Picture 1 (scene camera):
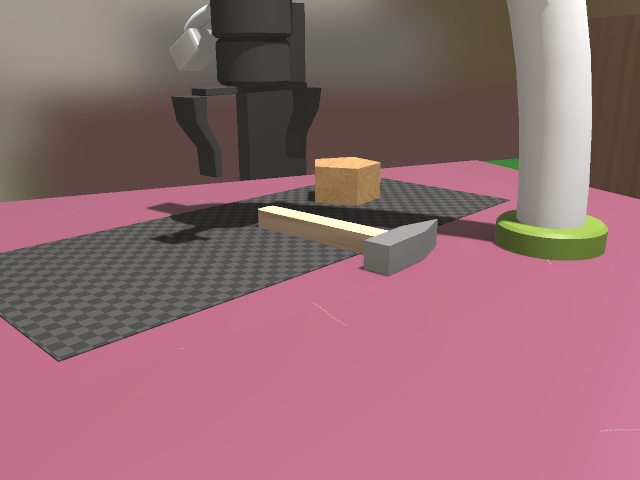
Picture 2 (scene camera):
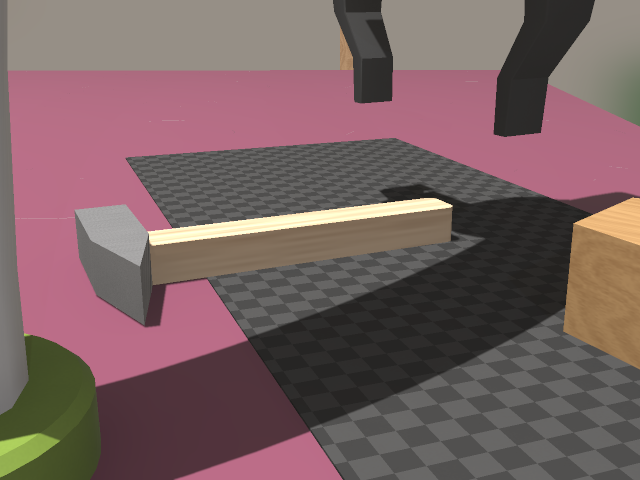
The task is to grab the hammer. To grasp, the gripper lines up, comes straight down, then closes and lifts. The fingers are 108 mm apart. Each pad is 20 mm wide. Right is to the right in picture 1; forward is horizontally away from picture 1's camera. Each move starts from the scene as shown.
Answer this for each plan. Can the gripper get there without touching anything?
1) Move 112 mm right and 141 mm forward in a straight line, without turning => Yes
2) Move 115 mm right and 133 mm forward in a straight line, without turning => Yes
